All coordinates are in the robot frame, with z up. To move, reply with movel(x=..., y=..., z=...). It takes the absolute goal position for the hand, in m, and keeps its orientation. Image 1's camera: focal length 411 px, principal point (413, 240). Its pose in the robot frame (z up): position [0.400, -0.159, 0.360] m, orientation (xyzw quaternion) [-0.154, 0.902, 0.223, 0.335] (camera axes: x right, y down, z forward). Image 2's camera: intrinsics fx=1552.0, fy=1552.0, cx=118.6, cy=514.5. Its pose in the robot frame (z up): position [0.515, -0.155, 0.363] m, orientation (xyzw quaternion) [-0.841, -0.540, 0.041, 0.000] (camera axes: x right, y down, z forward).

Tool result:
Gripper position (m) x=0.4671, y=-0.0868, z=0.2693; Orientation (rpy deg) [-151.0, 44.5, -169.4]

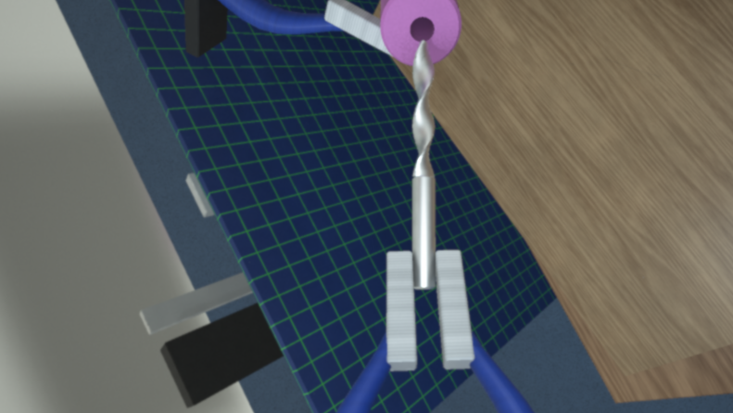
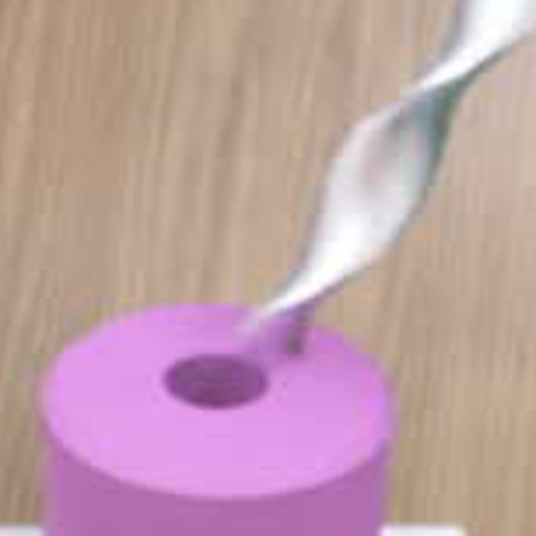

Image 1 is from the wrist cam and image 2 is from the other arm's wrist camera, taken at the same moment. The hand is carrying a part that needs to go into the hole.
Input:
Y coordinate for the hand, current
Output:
-0.0868
